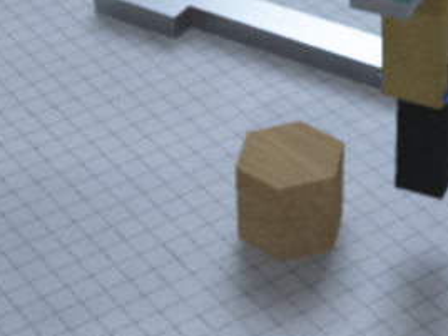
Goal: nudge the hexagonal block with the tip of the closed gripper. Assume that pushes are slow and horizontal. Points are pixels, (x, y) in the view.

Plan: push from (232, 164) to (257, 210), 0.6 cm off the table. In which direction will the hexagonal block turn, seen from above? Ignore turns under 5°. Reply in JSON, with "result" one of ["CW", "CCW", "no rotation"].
{"result": "CCW"}

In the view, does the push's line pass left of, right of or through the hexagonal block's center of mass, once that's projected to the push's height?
Left of it

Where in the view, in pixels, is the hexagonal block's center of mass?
(290, 190)

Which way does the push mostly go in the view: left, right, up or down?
down
